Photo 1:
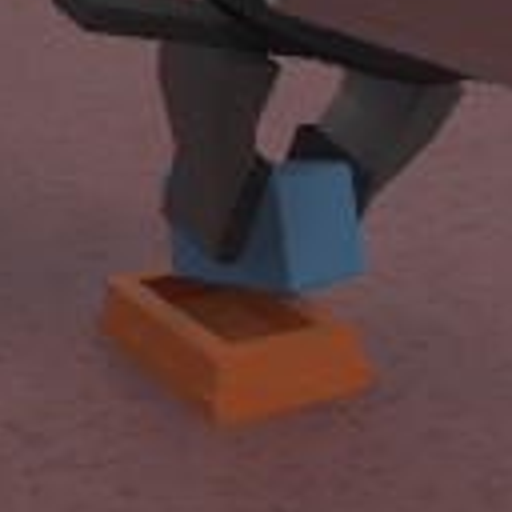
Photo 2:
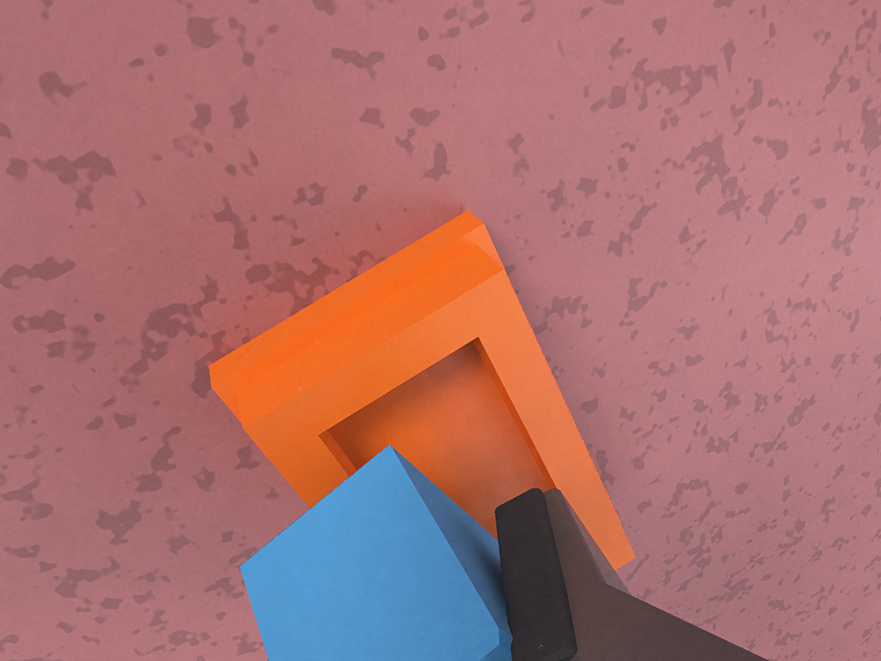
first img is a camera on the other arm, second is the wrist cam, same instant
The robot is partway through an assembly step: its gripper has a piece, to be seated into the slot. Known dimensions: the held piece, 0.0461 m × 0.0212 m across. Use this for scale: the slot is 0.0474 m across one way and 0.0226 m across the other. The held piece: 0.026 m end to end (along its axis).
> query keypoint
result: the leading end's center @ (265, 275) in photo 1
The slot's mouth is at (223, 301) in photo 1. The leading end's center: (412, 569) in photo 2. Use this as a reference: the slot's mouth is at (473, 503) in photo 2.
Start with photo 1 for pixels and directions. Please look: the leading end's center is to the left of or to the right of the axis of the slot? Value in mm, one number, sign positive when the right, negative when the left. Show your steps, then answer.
Leading end at (265, 275), slot at (223, 301)
Gap along the axis ≈ 4.4 mm
Pushed straight in, it lands at (266, 293)
Its miss has a component of 42.4 px to the right
Scale that way ≈ 4.26 px/mm
Offset = 42.4 / 4.26 = 10.0 mm
So: 10.0
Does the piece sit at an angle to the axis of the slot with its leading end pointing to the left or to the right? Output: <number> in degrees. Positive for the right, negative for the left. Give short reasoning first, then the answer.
Leading end at (265, 275)
10 mm back along its center line: (259, 234)
If it were straight, that would be at (265, 235)
The difference has a component of 5.2 px to the left
At about 4.27 px/mm, that's 5.2 / 4.27 = 1.2 mm
Its back end leans asin(1.2 / 10) = 7° that way, so its leading end points to the right
So: 7
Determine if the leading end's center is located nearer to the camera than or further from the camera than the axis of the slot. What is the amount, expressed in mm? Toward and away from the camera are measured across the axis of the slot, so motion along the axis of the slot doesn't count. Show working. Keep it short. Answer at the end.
Photo 1: leading end at (265, 275), slot at (223, 301)
Photo 2: leading end at (412, 569), slot at (473, 503)
Let g be the gap along the axis, d the offset away from photo 1's camera, and s the offset to the right in photo 1
s ≈ 10.0 mm
In photo 1 it looks 5.9 mm out along the axis: 0.93 g + 0.36 d - 0.01 s = 5.9
In photo 2 it looks -11.2 mm across the axis (right is positive): -0.46 d - 0.89 s = -11.2
Solving: g = 4.5 mm, d = 5.0 mm
So: further, 5.0 mm
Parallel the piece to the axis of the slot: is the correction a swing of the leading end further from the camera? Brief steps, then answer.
If it were straight, the piece would be seen about 70° from end-on
It's seen about 78° from end-on
Its back end leans 78 - 70 = 8° further from the camera, so its leading end points nearer to the camera
So: yes
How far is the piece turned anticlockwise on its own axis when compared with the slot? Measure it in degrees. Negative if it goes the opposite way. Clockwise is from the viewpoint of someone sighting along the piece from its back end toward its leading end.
9
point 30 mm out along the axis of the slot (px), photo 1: (220, 178)
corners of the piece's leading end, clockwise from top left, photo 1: (179, 277), (242, 259), (359, 273), (292, 295)
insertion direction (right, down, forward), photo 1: [0.03, 0.97, 0.23]
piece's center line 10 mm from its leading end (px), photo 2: (446, 632)
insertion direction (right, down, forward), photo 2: [-0.33, -0.44, 0.83]
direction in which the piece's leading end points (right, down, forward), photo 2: [-0.44, -0.54, 0.72]
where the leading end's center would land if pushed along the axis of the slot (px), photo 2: (403, 546)
